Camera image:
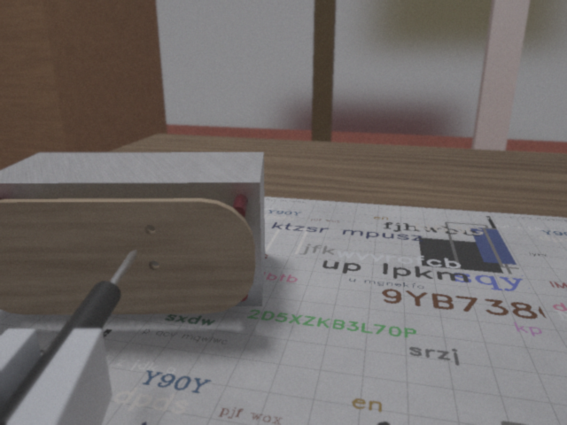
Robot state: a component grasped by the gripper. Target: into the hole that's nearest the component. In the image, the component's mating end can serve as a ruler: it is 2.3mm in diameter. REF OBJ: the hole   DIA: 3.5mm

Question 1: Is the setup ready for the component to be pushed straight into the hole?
Yes. It's lined up and straight, so push it straight in.

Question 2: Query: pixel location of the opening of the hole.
(150, 229)

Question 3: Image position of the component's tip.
(136, 250)

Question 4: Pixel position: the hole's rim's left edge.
(144, 229)

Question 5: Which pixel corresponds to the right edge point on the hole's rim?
(155, 229)

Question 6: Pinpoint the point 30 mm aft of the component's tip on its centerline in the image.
(100, 302)

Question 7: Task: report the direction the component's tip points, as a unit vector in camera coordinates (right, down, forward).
[-0.01, -0.34, 0.94]

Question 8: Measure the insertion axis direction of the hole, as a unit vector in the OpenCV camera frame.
[-0.01, -0.34, 0.94]

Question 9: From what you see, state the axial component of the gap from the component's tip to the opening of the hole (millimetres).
16.4 mm

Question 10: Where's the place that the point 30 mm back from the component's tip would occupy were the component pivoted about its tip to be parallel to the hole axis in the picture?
(100, 301)

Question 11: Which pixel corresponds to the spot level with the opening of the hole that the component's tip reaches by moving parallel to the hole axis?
(150, 229)
